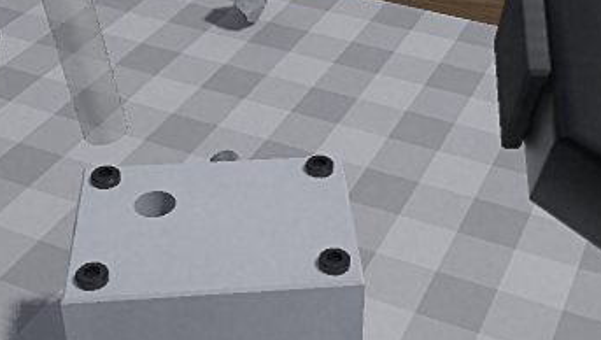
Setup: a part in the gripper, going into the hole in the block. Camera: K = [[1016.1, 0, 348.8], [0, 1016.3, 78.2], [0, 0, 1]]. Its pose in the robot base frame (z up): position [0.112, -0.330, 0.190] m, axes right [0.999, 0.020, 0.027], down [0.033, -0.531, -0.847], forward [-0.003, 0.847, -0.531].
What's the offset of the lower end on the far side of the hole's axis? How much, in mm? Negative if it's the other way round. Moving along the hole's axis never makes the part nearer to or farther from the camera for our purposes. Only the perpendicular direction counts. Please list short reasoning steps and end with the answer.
Lower end at (107, 135), hole at (155, 204)
Gap along the axis ≈ 27.9 mm
Pushed straight in, it lands at (120, 248)
Its miss has a component of 39.2 px nearer to the camera
Scale that way ≈ 3.1 px/mm
Offset = 39.2 / 3.1 = 12.6 mm
Answer: -12.6
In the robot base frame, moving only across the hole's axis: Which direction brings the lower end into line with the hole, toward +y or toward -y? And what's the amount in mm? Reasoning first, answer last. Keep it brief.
Move to the right ≈ 7.9 mm, along [0.97, 0.26, 0.00]
Move further from the camera ≈ 12.6 mm, along [-0.26, 0.97, 0.00]
y: 7.9 × 0.26 + 12.6 × 0.97 = 14.3 mm
Answer: +y, 14.3 mm
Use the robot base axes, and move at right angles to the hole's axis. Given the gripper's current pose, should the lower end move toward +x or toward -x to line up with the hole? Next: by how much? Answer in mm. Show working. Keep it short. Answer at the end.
Move to the right ≈ 7.9 mm, along [0.97, 0.26, 0.00]
Move further from the camera ≈ 12.6 mm, along [-0.26, 0.97, 0.00]
x: 7.9 × 0.97 + 12.6 × -0.26 = 4.4 mm
Answer: +x, 4.4 mm
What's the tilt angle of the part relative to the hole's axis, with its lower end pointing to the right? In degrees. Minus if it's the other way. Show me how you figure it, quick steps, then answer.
Lower end at (107, 135)
20 mm back along its center line: (78, 38)
If it were straight, that would be at (95, 42)
The difference has a component of 17.0 px to the left
At about 5.8 px/mm, that's 17.0 / 5.8 = 2.9 mm
Its upper end leans asin(2.9 / 20) = 8° that way, so its lower end points to the right
Answer: 8
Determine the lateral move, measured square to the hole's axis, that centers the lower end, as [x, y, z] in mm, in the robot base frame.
[4.3, 14.2, 0.0]
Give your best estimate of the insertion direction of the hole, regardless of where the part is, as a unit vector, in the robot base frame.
[0.00, 0.00, -1.00]
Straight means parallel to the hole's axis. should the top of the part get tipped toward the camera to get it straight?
yes
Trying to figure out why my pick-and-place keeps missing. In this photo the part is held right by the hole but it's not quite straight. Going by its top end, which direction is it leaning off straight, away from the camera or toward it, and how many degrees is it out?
Away from the camera, 8°
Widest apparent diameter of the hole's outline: 43 px
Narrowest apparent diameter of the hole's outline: 26 px
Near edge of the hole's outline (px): (156, 217)
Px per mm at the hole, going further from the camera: 2.9
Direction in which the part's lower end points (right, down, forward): [0.15, 0.89, 0.44]
